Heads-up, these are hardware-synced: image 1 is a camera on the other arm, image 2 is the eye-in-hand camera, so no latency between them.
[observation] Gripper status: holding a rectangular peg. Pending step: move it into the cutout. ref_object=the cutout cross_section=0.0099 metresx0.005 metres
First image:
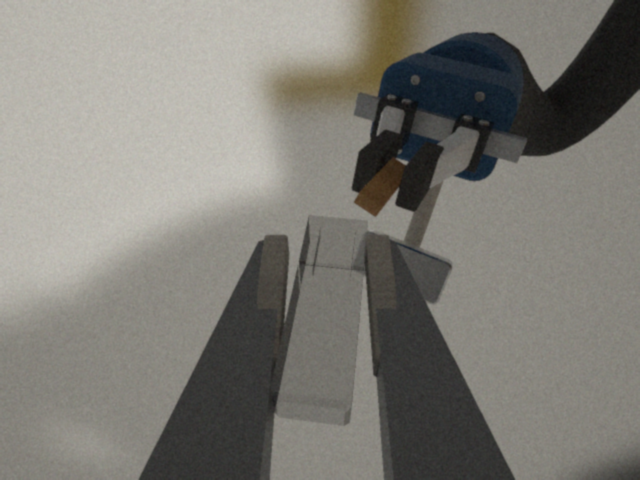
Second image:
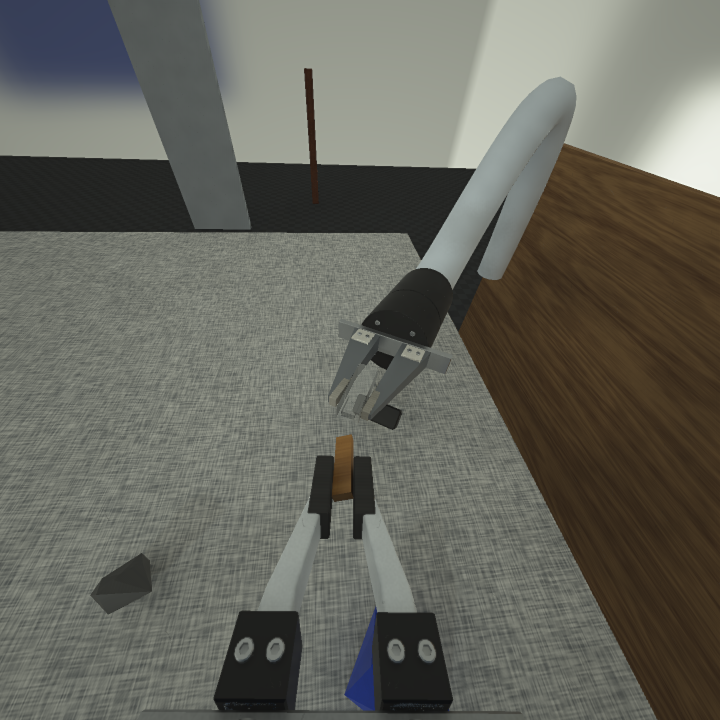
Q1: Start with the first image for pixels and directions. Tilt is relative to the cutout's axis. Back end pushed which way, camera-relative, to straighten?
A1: Toward the camera.
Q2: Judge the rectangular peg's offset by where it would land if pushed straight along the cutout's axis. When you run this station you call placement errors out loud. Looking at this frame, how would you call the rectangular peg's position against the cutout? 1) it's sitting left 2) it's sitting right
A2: 2
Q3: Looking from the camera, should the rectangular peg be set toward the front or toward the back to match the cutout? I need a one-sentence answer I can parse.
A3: It should be set toward the front.
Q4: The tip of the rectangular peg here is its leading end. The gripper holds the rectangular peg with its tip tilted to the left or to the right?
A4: The tip is tilted to the left.
